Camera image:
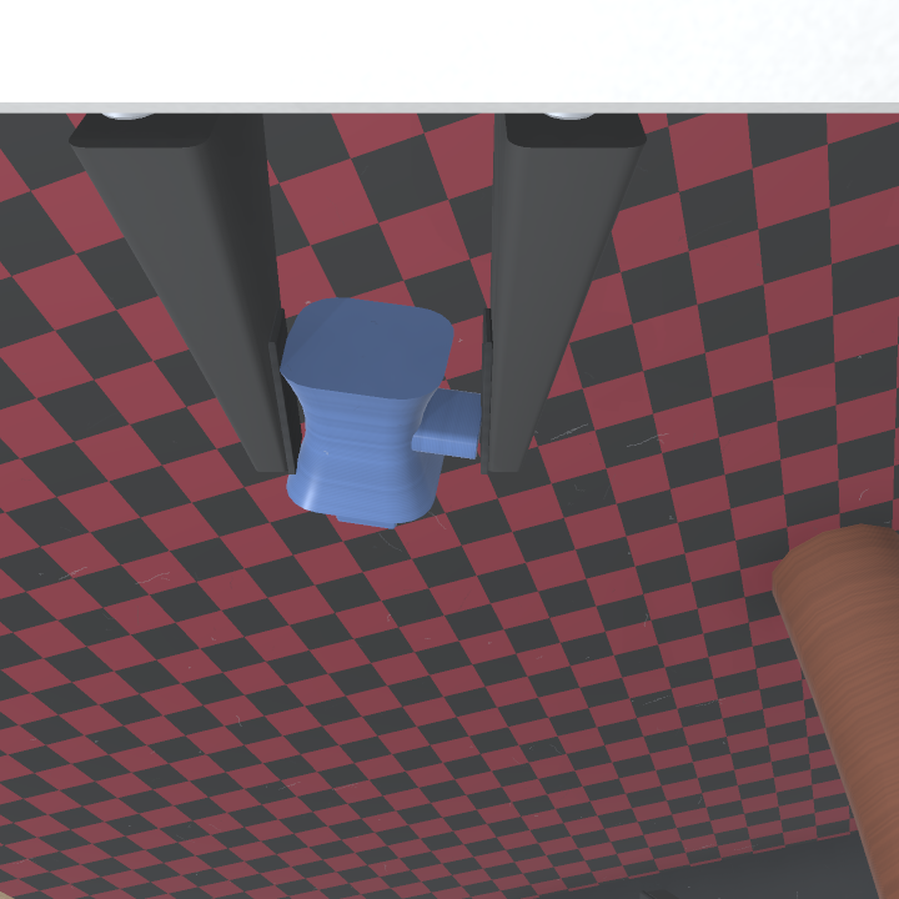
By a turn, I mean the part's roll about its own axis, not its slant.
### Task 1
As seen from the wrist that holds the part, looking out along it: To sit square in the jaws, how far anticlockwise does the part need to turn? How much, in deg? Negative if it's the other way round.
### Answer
8
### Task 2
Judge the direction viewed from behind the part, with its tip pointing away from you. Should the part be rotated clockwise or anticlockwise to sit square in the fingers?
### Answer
Anticlockwise
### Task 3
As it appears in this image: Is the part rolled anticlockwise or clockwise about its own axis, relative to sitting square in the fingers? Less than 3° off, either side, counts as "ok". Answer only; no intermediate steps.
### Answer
Clockwise
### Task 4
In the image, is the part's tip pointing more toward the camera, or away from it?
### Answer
Away
